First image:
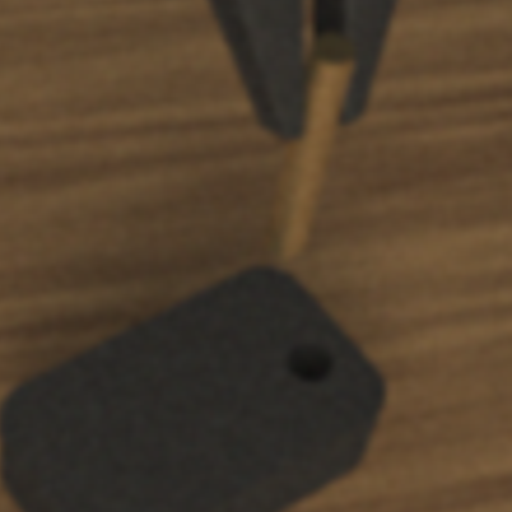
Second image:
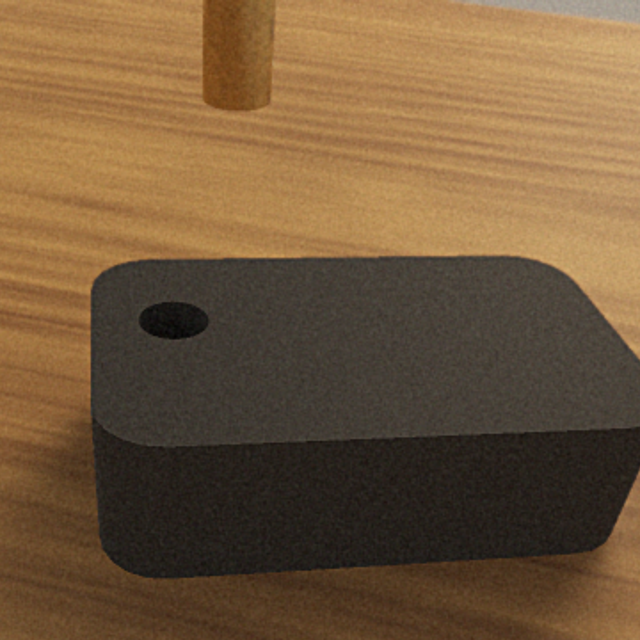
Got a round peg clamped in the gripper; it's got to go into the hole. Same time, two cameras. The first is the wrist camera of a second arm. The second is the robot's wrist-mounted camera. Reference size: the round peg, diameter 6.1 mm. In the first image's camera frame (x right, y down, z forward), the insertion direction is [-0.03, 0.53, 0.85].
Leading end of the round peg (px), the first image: (285, 242)
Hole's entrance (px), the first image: (309, 362)
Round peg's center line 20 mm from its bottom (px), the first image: (307, 151)
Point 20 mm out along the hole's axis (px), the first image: (330, 291)
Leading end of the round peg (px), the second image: (236, 98)
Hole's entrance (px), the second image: (173, 319)
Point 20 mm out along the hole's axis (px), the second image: (175, 148)
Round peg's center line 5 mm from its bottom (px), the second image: (238, 39)
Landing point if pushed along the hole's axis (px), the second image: (223, 356)
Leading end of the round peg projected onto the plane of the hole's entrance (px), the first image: (260, 344)
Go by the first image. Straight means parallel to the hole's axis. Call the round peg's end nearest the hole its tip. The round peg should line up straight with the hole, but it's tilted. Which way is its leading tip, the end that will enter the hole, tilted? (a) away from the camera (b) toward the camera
b
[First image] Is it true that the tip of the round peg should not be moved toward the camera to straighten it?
Yes
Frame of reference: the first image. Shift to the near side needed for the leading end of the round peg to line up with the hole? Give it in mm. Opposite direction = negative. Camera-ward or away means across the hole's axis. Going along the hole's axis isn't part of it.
1.1
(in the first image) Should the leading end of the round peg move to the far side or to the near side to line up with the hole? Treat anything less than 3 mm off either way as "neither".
neither
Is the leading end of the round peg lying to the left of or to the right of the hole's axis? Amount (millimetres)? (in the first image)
8.8 mm left
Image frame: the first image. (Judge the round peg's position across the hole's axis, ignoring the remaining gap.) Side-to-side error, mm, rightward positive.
-8.8 mm
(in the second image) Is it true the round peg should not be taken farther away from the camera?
No
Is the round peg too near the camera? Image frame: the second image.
Yes
